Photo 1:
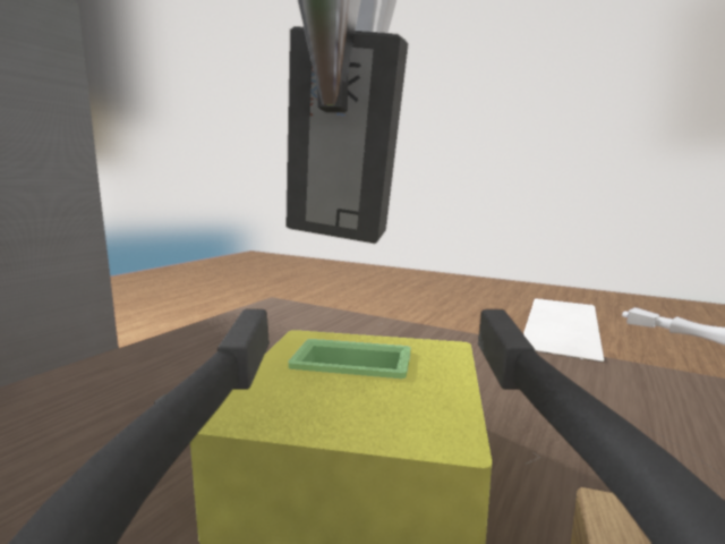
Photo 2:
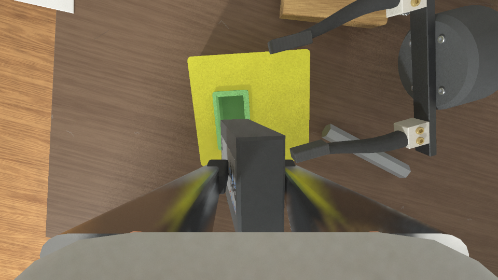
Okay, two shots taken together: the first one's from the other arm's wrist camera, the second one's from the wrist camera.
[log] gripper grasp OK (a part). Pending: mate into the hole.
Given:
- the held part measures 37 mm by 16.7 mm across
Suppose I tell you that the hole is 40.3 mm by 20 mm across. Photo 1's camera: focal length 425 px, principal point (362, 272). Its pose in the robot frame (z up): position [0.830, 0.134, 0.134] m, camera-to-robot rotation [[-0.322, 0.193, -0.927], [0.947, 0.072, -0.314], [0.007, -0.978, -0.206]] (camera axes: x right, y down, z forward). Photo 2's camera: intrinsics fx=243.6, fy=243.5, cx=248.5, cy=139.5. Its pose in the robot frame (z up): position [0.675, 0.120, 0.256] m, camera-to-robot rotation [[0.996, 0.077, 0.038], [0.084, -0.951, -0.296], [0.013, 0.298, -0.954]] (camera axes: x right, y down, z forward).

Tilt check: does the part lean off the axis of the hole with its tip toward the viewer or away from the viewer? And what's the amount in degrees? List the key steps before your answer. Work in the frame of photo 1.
If it were straight, the part would be seen about 84° from end-on
It's seen about 72° from end-on
Its rear end leans 84 - 72 = 12° toward the viewer, so its tip points away from the viewer
Answer: away, 12 degrees
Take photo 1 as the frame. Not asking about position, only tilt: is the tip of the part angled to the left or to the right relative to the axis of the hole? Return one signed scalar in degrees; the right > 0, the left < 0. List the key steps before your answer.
Tip at (336, 231)
30 mm back along its center line: (342, 154)
If it were straight, that would be at (336, 153)
The difference has a component of 6.1 px to the right
At about 2.64 px/mm, that's 6.1 / 2.64 = 2.3 mm
Its rear end leans asin(2.3 / 30) = 4° that way, so its tip points to the left
Answer: -4
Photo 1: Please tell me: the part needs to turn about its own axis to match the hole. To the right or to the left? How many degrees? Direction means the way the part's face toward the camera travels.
right, 4 degrees
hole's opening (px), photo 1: (352, 354)
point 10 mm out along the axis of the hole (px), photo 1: (352, 332)
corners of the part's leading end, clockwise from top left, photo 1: (289, 229), (303, 219), (382, 233), (374, 244)
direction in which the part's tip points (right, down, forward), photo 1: [-0.09, 0.91, 0.40]
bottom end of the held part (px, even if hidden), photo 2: (234, 149)
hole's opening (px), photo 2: (232, 121)
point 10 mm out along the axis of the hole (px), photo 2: (232, 124)
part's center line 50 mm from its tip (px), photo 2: (250, 173)
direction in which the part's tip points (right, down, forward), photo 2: [-0.19, -0.17, 0.97]
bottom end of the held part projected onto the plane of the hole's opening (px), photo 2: (237, 127)
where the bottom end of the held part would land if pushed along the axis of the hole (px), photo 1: (337, 356)
